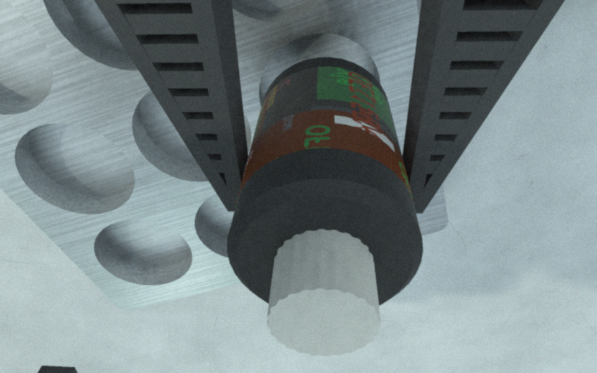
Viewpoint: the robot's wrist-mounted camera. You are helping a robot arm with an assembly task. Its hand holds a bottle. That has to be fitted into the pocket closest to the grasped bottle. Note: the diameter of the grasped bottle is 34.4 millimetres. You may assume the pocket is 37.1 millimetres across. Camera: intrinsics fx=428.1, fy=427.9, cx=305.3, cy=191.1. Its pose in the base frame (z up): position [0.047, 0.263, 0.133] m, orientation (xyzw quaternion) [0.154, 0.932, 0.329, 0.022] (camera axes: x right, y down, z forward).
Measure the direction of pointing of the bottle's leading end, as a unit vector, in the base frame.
[-0.09, 0.03, -1.00]

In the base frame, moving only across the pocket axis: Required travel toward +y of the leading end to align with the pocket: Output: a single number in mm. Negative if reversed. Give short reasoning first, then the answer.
Move to the right ≈ -0.2 mm, along [-0.99, 0.11, 0.00]
Move away from the viewer ≈ 1.6 mm, along [0.11, 0.99, 0.00]
y: -0.2 × 0.11 + 1.6 × 0.99 = 1.6 mm
=> +1.6

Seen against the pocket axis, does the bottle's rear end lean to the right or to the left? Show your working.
Leading end at (324, 116)
50 mm back along its center line: (323, 249)
If it were straight, that would be at (351, 249)
The difference has a component of 26.7 px to the left
At about 5.55 px/mm, that's 26.7 / 5.55 = 4.8 mm
Its rear end leans asin(4.8 / 50) = 6° that way, so its leading end points to the right
=> Left

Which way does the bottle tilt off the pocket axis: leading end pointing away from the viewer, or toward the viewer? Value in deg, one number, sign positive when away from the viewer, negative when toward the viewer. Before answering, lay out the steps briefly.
If it were straight, the bottle would be seen about 29° from end-on
It's seen about 28° from end-on
Its rear end leans 29 - 28 = 1° toward the viewer, so its leading end points away from the viewer
=> +1

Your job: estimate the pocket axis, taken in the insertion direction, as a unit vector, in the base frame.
[0.00, 0.00, -1.00]

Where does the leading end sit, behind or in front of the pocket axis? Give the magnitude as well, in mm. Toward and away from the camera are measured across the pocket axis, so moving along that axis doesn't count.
1.6 mm in front
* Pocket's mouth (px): (320, 94)
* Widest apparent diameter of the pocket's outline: 122 px
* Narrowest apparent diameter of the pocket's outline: 112 px
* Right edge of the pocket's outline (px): (380, 82)
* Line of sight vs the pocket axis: 26°
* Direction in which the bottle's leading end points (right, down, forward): [0.04, -0.62, 0.78]
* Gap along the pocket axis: 16.4 mm
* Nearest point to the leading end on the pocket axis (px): (325, 121)
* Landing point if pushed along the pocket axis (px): (319, 90)
